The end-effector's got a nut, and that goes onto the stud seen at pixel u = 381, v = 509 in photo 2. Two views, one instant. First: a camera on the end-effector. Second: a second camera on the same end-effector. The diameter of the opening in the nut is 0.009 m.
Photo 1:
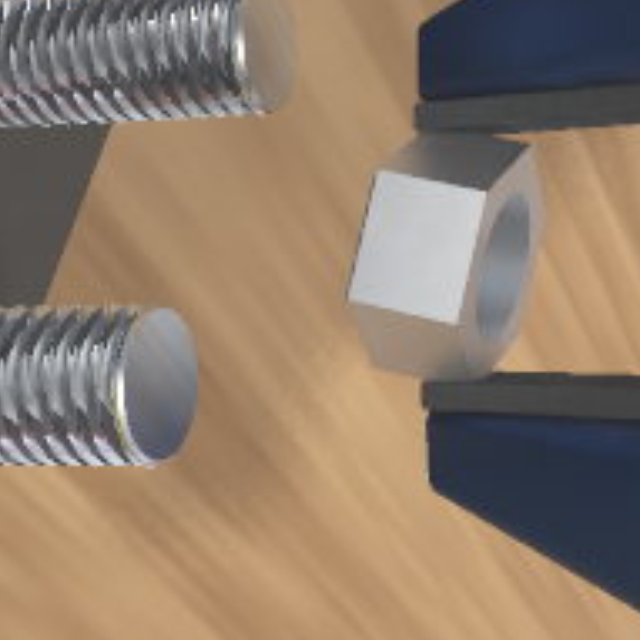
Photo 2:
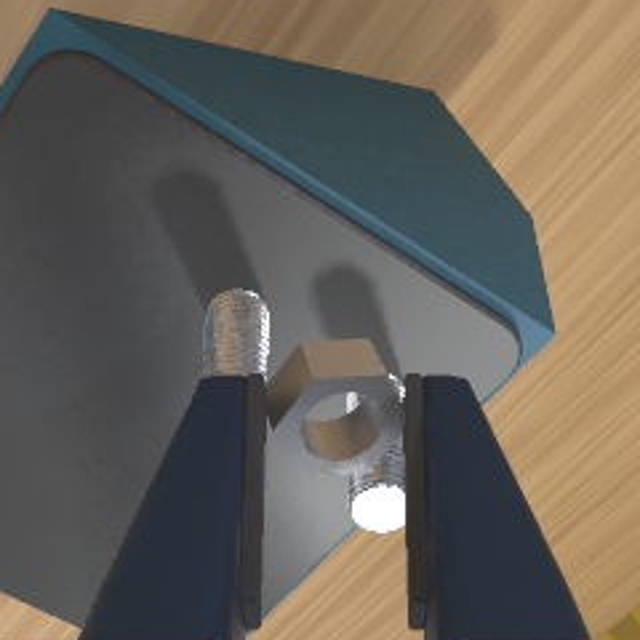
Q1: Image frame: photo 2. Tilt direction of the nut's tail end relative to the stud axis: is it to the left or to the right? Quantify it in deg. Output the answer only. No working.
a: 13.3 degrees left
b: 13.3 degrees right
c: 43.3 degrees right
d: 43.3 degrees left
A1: b

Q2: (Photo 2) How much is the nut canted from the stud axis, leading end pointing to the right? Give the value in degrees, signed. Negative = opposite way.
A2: -13.3

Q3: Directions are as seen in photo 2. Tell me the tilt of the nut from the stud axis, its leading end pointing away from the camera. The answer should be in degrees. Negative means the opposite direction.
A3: 0.2
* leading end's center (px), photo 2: x=327, y=388
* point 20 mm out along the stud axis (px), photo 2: x=386, y=636
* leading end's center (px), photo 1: x=396, y=243
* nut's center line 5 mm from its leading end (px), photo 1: x=475, y=261
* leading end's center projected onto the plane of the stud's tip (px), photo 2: x=327, y=366
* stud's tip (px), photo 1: x=162, y=384
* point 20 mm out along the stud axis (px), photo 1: x=563, y=382
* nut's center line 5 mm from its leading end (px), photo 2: x=338, y=416

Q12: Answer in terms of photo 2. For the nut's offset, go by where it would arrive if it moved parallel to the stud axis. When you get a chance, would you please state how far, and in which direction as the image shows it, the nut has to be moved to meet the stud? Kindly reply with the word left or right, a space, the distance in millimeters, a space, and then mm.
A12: right 6 mm

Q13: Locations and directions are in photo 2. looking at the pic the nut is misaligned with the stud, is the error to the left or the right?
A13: to the left
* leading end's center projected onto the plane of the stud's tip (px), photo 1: x=336, y=245

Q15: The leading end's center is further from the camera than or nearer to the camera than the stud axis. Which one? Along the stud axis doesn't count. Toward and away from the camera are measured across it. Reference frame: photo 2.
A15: nearer

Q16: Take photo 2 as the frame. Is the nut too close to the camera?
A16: Yes.
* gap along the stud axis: 4 mm

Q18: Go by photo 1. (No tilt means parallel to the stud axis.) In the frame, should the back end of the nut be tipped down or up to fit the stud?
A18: up

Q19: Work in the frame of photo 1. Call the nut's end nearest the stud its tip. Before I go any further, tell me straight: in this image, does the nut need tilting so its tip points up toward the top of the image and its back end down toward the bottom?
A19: No
